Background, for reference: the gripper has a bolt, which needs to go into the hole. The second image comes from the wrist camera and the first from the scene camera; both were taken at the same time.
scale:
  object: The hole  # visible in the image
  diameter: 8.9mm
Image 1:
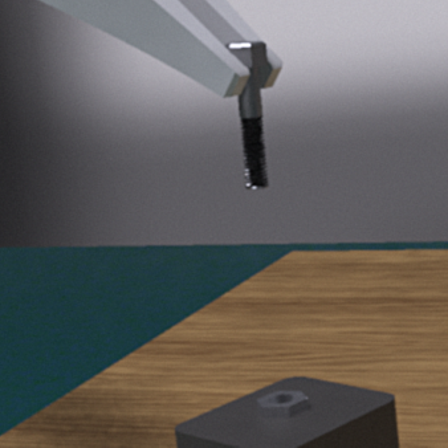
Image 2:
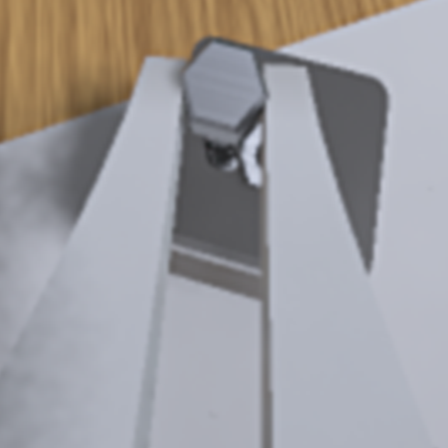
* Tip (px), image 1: (257, 187)
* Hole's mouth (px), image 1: (281, 398)
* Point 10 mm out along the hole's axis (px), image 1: (278, 369)
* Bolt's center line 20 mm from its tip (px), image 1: (252, 128)
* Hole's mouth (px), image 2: (271, 156)
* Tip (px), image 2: (224, 148)
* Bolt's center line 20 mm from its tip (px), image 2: (224, 125)
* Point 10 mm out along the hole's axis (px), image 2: (273, 149)
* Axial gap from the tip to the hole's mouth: 68 mm
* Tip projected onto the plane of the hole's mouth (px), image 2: (222, 197)
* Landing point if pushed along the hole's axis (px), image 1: (278, 383)
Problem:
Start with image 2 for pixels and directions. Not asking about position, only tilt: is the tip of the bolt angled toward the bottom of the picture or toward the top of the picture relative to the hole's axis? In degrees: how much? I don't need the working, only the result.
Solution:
Down, 1.0 degrees
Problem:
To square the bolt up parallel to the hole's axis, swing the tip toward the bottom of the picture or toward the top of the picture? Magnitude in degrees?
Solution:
Up, 1.0 degrees
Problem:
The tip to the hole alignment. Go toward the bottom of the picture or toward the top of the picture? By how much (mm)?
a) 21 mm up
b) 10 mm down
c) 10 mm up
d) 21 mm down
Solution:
c
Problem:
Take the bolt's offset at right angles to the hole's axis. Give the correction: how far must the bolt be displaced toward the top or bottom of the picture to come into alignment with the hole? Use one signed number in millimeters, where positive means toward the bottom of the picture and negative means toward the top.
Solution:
-10 mm
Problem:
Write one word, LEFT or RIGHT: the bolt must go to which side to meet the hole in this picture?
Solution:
RIGHT
